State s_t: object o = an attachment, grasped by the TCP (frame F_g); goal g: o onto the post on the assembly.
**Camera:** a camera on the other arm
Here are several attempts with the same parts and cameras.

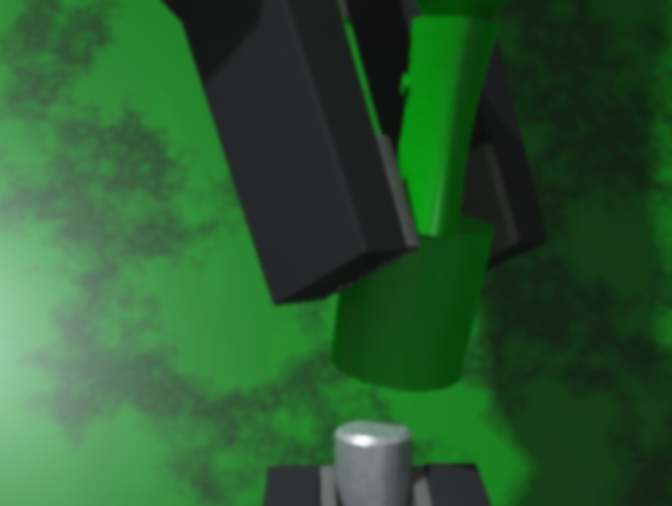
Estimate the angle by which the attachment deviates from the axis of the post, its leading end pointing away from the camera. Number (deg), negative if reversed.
+10
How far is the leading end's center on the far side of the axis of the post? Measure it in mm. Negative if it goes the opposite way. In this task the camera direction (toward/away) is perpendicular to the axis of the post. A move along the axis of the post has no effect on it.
+10.2
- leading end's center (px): (395, 366)

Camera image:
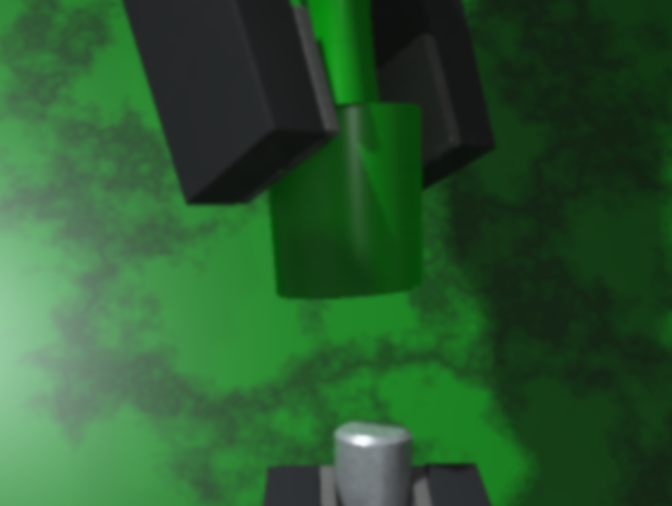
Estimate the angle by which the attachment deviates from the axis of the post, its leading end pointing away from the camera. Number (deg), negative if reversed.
+1
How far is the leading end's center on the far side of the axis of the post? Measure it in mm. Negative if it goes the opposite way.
+1.0
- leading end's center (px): (349, 290)

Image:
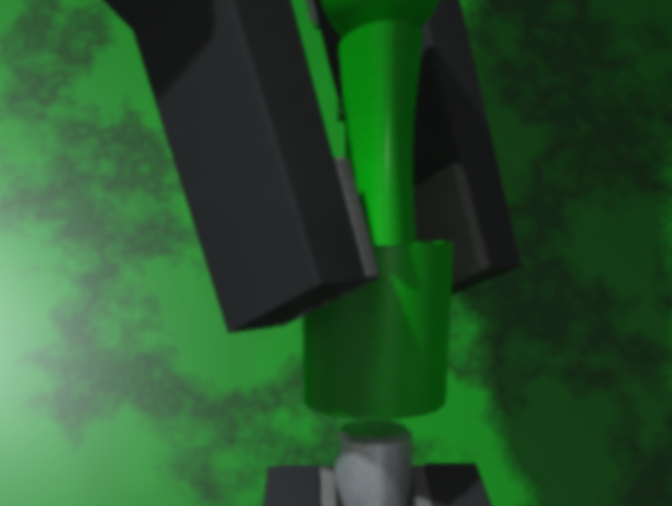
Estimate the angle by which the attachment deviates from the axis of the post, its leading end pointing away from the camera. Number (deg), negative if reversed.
0
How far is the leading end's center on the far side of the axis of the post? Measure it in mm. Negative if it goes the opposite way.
0.0
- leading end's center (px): (374, 402)
